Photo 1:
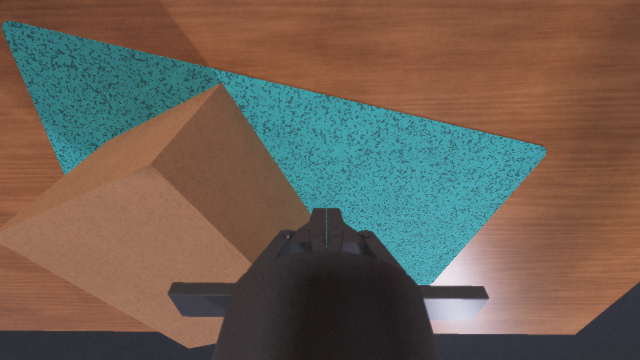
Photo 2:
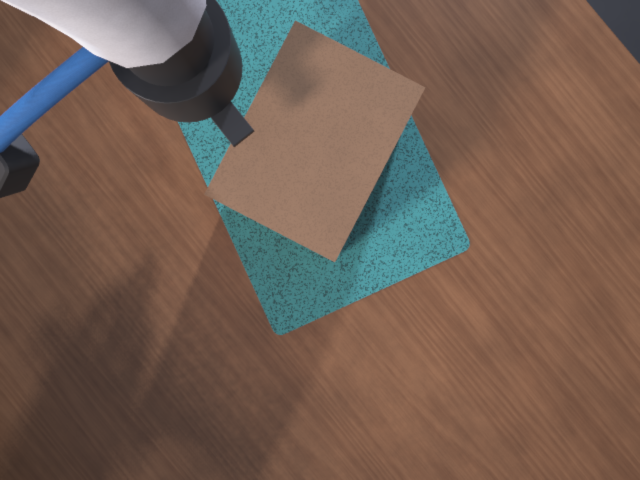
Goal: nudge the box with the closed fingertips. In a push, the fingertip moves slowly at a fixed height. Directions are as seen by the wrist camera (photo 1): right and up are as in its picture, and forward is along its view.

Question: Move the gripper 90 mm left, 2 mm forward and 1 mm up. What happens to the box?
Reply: It slides, and turns counterclockwise by about 35° (seen from above).
